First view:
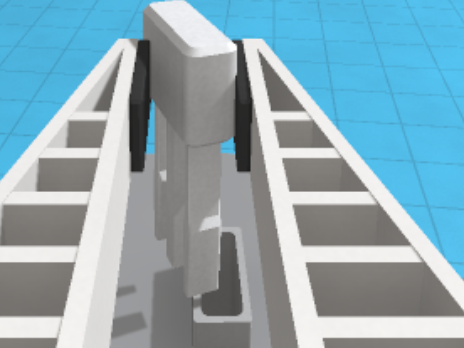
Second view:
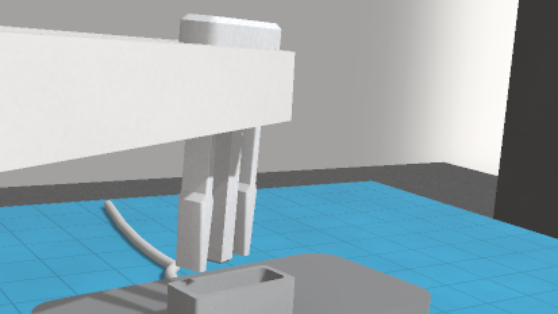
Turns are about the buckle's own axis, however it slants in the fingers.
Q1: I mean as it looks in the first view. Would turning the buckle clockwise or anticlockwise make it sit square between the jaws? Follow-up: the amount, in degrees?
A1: Clockwise, 22 degrees
